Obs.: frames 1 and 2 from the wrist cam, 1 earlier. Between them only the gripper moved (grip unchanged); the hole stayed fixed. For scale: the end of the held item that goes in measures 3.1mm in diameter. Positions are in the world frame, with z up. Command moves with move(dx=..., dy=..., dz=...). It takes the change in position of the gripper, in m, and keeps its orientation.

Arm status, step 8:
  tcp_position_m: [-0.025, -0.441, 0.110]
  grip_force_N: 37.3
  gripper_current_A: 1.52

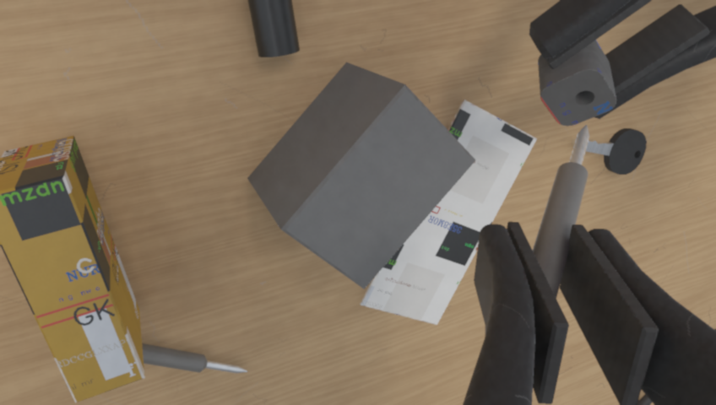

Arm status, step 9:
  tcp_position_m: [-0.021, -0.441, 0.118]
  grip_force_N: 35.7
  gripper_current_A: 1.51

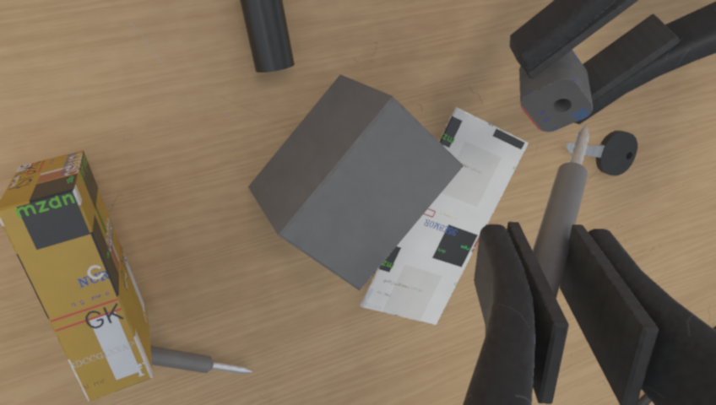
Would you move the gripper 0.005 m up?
move(dx=0.000, dy=0.000, dz=0.005)
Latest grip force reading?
35.7 N
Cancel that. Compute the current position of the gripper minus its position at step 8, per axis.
[0.004, 0.000, 0.008]
